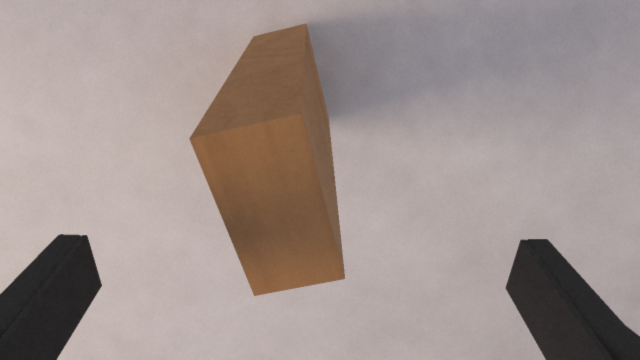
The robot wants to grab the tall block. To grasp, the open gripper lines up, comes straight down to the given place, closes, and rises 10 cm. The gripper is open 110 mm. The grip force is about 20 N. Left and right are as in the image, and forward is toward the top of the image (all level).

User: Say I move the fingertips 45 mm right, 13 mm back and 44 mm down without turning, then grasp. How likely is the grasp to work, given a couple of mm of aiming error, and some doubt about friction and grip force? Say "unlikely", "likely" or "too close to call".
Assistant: unlikely

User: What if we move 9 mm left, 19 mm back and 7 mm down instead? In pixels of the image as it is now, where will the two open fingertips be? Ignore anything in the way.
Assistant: (90, 297) and (459, 299)

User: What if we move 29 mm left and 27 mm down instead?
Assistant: (38, 206) and (387, 210)
